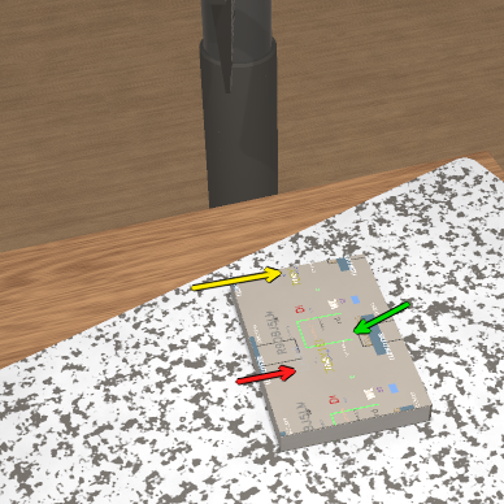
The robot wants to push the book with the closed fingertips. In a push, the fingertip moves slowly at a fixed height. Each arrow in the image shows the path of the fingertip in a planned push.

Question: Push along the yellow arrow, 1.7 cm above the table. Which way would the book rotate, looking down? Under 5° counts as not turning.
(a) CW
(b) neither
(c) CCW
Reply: a
